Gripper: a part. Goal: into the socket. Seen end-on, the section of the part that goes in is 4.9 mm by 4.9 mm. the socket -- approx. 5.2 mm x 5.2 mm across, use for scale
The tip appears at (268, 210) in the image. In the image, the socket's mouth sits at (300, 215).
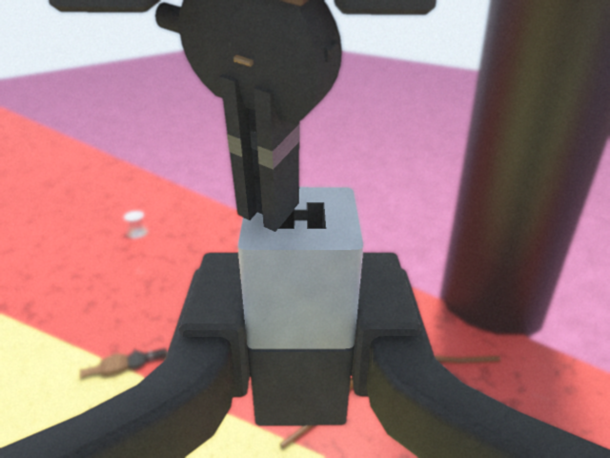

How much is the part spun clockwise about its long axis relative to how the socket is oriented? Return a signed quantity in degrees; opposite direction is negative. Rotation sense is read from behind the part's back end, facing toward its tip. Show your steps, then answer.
Across its tip, its midline runs from (249, 202) to (287, 218)
Matched to the socket, that would run from (246, 210) to (291, 210)
So it's rolled about 30° clockwise
Answer: 30
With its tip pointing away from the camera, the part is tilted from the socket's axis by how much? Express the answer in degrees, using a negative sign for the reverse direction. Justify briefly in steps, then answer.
If it were straight, the part would be seen about 58° from end-on
It's seen about 44° from end-on
Its back end leans 58 - 44 = 14° nearer to the camera, so its tip points further from the camera
Answer: 14
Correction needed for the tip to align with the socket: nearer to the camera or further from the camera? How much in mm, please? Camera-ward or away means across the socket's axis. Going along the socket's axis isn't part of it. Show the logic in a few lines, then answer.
Tip at (268, 210), socket at (300, 215)
Gap along the axis ≈ 0.9 mm
Pushed straight in, it lands at (268, 217)
Its miss has a component of 1.6 px nearer to the camera
Scale that way ≈ 4.94 px/mm
Offset = 1.6 / 4.94 = 0.3 mm
Answer: Further, 0.3 mm
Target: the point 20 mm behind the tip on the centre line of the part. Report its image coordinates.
(258, 28)
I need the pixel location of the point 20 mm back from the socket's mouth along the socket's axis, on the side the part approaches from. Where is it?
(300, 20)
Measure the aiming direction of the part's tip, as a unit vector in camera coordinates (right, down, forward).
[-0.02, 0.67, 0.74]
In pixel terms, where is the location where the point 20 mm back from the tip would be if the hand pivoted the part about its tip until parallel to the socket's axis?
(259, 9)
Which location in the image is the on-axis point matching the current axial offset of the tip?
(300, 208)
